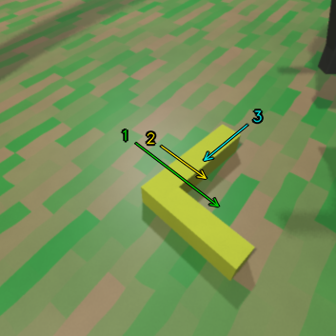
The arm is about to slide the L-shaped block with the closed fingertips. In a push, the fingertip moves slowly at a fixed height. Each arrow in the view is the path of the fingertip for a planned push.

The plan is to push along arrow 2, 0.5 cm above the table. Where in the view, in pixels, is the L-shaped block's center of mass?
[197, 189]

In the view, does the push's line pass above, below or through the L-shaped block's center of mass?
Above it

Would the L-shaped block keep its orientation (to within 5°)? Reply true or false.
false
